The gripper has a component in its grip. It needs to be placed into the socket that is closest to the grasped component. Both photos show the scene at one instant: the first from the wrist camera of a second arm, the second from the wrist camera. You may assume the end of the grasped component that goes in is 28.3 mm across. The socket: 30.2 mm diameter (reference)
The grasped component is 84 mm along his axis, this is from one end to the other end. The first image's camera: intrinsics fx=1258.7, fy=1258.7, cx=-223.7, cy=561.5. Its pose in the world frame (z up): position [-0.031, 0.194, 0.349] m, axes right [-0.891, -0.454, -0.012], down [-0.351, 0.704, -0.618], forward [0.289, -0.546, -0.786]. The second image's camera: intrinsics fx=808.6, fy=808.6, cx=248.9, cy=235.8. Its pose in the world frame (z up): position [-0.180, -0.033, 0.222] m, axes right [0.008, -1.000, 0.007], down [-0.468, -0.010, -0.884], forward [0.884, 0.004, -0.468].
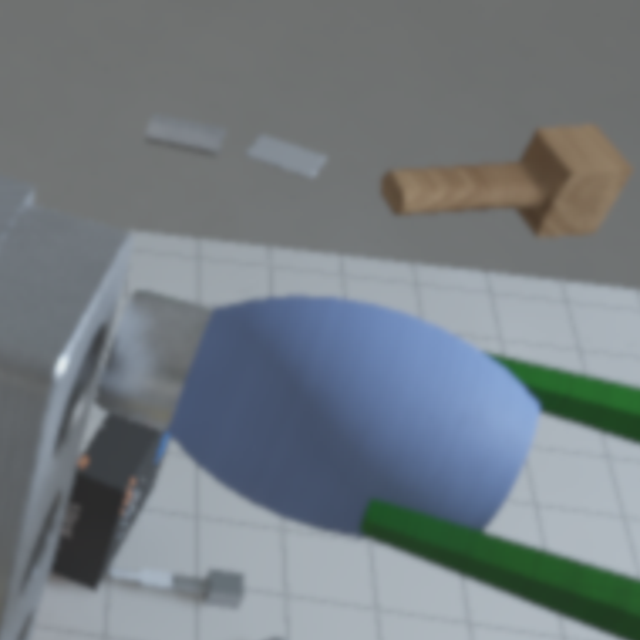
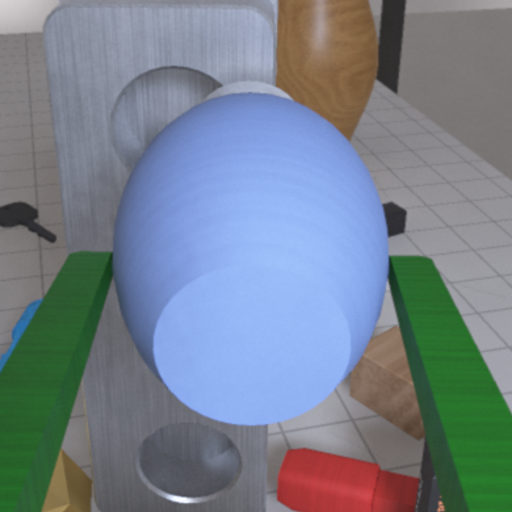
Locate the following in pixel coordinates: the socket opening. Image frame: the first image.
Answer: (79,391)
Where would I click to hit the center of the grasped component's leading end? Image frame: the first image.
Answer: (115,347)
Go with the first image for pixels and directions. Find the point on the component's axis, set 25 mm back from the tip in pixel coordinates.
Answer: (225,381)
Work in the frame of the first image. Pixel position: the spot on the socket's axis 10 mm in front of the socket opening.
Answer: (123,405)
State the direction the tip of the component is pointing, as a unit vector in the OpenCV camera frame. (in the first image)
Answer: [-0.90, -0.35, 0.27]
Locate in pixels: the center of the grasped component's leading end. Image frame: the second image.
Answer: (248,136)
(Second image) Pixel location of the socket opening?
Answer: (176,131)
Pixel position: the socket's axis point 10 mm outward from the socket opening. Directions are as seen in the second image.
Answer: (172,146)
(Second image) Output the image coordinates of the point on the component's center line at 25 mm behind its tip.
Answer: (249,180)
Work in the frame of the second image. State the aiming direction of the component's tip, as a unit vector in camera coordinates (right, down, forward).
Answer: [-0.01, -0.48, 0.88]
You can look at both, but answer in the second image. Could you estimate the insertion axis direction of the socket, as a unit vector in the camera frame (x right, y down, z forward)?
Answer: [0.01, -0.47, 0.88]
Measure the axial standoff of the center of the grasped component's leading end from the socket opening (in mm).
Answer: 2.7 mm
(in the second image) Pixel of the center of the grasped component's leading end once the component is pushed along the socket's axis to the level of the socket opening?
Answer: (248,132)
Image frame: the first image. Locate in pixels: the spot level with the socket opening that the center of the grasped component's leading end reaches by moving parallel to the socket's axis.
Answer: (104,344)
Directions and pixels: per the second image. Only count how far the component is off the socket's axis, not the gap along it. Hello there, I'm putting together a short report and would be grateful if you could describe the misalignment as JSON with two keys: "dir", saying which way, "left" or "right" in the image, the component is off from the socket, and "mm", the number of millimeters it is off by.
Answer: {"dir": "right", "mm": 17.1}
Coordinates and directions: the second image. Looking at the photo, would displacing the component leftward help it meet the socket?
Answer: Yes
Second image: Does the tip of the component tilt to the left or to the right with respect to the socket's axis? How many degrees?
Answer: Left, 1°
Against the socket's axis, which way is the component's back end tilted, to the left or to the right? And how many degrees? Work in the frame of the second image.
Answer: Right, 1°
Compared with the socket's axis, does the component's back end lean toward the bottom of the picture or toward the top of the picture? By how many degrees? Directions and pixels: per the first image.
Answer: 0°
